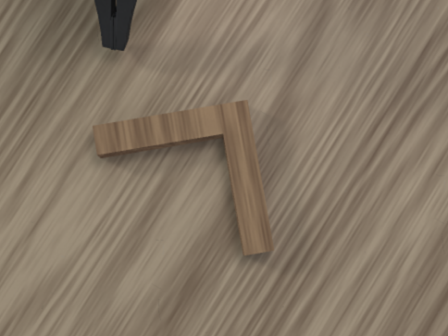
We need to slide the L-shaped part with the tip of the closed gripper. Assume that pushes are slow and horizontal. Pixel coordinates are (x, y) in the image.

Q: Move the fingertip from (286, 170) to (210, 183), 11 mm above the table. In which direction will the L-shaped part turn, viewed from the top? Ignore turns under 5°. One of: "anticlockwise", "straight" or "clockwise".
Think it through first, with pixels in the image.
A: In the image, it goes mostly left.
The center of mass is at (205, 157).
The push's line passes below the center of mass.
Pushing left, below the center of mass, turns it clockwise.
Answer: clockwise
